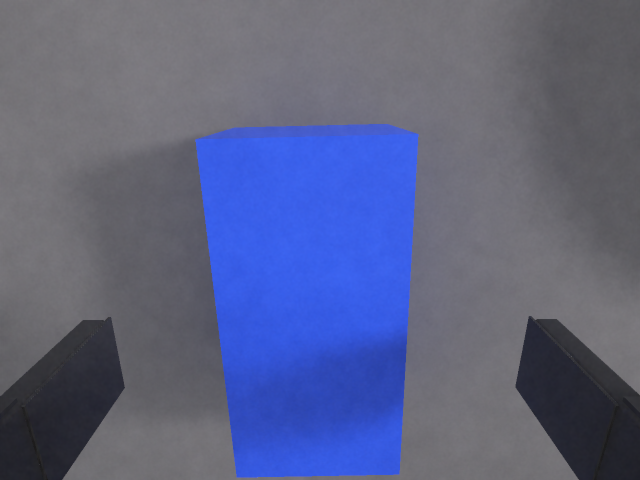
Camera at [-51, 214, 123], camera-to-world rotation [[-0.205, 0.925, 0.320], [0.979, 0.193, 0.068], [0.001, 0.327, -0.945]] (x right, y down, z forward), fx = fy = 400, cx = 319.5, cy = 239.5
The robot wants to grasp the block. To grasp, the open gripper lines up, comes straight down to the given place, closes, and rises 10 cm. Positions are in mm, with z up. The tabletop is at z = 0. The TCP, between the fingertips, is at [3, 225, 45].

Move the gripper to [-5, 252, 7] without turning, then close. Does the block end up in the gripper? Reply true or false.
false

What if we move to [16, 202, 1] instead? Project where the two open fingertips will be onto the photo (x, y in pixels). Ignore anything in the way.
[109, 298] and [380, 298]
